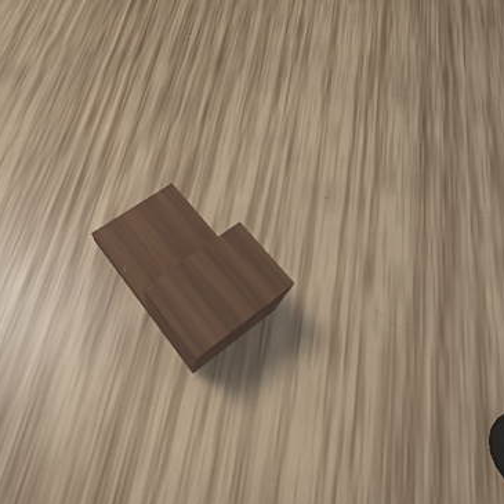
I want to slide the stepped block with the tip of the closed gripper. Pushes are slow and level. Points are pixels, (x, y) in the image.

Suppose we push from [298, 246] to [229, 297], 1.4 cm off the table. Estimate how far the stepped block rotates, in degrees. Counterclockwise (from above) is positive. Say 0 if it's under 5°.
-21
